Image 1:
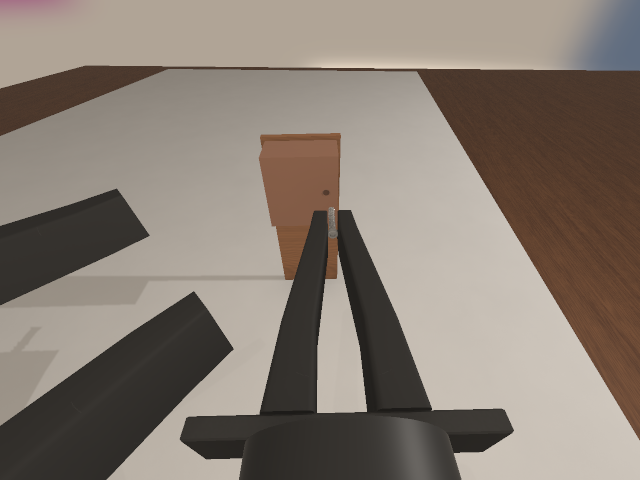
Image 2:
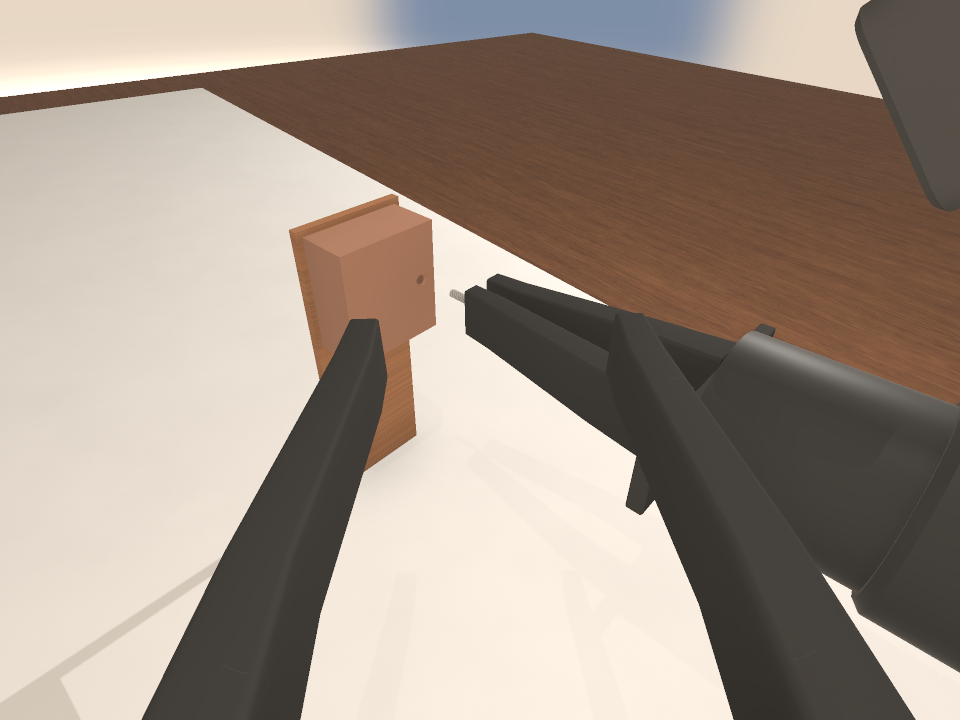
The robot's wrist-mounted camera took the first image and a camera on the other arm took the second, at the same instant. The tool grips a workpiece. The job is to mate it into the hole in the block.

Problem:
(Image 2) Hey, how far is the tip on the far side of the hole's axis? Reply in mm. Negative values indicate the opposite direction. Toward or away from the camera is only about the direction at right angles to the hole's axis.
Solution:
2.9
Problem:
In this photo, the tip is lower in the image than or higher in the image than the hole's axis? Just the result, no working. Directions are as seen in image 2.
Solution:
higher
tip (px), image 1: [331, 209]
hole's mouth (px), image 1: [326, 193]
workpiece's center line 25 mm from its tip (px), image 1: [332, 234]
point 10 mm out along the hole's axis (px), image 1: [326, 201]
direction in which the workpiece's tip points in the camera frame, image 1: [-0.02, -0.67, 0.74]
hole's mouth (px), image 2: [421, 280]
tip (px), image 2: [452, 292]
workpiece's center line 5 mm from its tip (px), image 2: [459, 296]
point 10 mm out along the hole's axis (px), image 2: [436, 287]
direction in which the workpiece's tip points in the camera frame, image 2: [-0.74, -0.42, 0.52]
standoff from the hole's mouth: 17.5 mm
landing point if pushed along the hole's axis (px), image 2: [426, 279]
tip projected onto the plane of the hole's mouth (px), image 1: [330, 194]
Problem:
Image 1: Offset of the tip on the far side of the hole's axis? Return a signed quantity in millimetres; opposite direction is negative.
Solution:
1.1
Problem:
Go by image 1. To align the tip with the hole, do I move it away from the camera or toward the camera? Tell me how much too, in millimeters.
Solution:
toward, 1.1 mm
